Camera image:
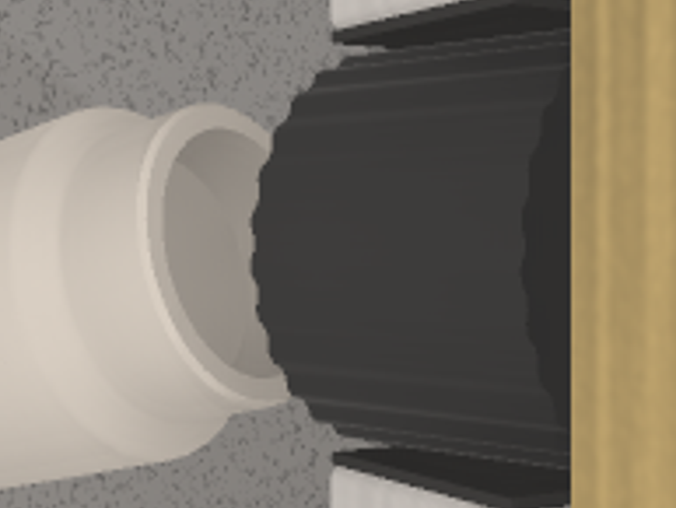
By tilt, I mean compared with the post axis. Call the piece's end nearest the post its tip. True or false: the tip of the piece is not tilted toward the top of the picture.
False
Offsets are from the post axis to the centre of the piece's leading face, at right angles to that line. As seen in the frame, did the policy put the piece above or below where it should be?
Below
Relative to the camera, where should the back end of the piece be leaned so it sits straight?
Away from the camera
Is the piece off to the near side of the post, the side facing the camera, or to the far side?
far
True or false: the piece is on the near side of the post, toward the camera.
False
